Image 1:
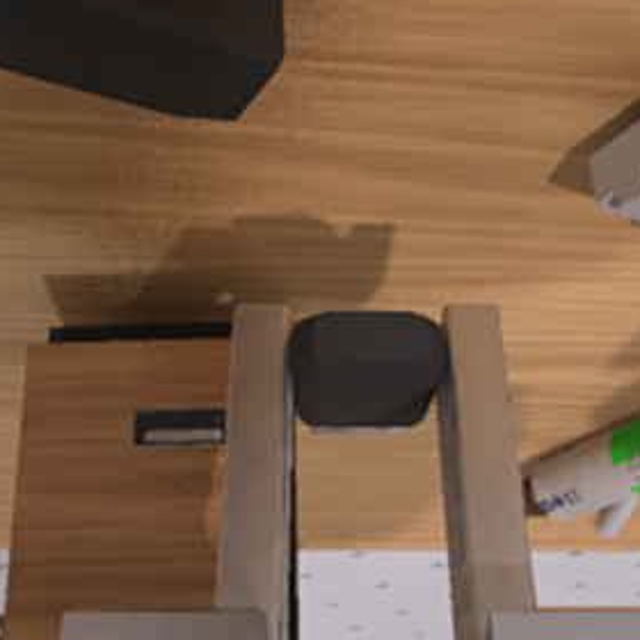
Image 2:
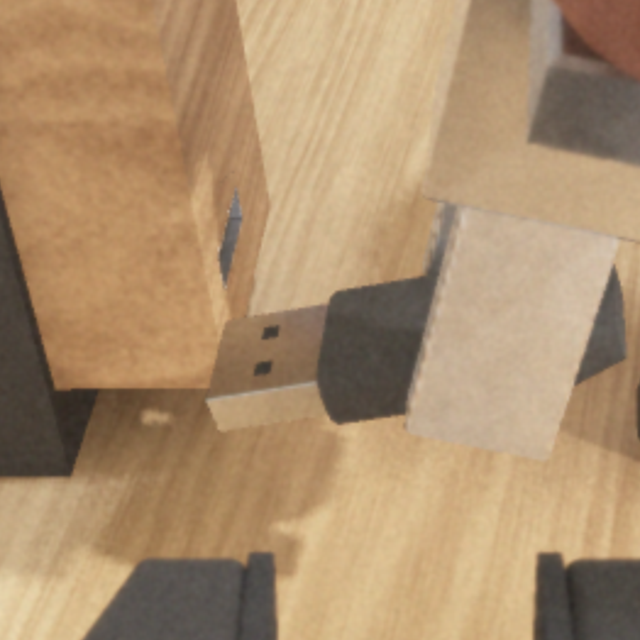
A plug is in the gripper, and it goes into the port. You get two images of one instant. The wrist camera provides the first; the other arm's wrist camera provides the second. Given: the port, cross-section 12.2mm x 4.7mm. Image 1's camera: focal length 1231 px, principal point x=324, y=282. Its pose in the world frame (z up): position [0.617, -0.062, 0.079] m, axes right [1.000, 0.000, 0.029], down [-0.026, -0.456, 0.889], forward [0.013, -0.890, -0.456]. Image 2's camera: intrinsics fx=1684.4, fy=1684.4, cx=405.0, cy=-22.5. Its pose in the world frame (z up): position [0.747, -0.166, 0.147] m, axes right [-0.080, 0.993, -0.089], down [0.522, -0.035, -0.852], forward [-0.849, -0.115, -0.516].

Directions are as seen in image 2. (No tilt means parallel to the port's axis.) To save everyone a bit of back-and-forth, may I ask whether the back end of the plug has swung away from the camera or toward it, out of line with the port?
Toward
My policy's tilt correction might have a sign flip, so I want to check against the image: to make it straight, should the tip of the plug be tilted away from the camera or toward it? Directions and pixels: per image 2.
The tip should be tilted toward the camera.
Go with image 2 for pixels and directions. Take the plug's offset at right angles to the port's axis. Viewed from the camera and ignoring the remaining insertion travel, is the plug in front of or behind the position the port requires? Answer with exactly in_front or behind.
in_front
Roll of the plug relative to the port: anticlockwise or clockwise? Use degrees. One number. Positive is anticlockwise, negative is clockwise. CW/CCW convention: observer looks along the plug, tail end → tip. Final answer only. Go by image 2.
-2
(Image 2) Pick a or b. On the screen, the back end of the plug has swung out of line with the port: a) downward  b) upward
b
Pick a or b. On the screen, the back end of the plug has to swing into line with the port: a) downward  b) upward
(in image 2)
a
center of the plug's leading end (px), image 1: x=359, y=416
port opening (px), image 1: x=182, y=426
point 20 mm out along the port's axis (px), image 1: x=164, y=363
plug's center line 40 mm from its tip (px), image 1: x=368, y=340
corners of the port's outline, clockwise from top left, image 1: x=134, y=410, x=231, y=407, x=231, y=443, x=133, y=445
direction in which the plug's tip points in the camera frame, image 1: [0.00, 0.28, 0.96]
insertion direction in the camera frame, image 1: [0.00, 0.46, 0.89]
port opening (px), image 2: x=230, y=237
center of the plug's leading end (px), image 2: x=221, y=375
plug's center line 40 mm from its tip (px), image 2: x=603, y=313
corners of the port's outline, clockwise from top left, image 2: x=236, y=187, x=241, y=219, x=224, y=289, x=218, y=257
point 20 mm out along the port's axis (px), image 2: x=404, y=234
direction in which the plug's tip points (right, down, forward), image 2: [-0.96, 0.20, 0.20]
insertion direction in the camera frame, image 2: [-0.99, 0.03, 0.11]
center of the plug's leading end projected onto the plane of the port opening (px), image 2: x=193, y=375
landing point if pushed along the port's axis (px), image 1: x=358, y=425
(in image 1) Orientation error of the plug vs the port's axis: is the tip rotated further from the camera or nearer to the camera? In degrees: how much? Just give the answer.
further, 11 degrees
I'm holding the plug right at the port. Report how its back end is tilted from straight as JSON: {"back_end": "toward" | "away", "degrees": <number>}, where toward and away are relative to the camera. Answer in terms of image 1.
{"back_end": "toward", "degrees": 11}
